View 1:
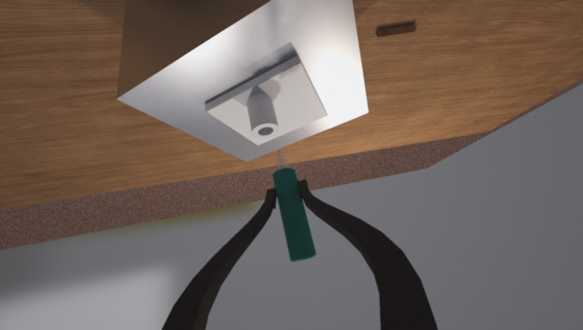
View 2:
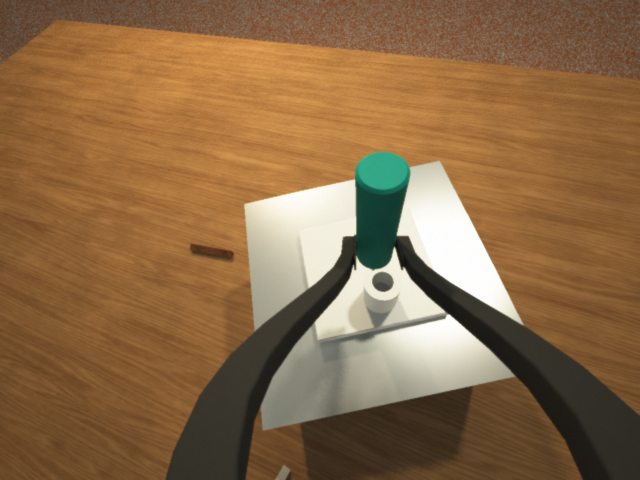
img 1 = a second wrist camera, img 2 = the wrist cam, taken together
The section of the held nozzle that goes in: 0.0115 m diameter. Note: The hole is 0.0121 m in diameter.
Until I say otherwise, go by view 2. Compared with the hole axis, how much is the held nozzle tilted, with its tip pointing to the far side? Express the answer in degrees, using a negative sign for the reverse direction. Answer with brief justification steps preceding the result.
Tip at (372, 268)
50 mm back along its center line: (377, 216)
If it were straight, that would be at (377, 216)
The difference has a component of 0.0 px to the near side
At about 2.31 px/mm, that's 0.0 / 2.31 = 0.0 mm
Its back end leans asin(0.0 / 50) = 0° that way
Answer: 0
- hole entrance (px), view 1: (265, 131)
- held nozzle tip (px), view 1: (278, 149)
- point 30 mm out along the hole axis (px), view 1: (273, 167)
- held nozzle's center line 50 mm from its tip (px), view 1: (294, 217)
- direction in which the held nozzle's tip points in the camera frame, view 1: [-0.22, -0.90, 0.38]
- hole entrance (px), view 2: (382, 281)
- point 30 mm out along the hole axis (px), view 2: (387, 259)
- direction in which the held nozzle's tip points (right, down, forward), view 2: [0.11, 0.47, 0.88]
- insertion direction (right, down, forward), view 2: [0.11, 0.47, 0.88]
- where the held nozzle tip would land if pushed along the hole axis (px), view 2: (371, 281)
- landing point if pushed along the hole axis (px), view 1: (273, 129)

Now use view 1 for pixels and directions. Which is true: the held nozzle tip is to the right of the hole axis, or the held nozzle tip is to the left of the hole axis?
right
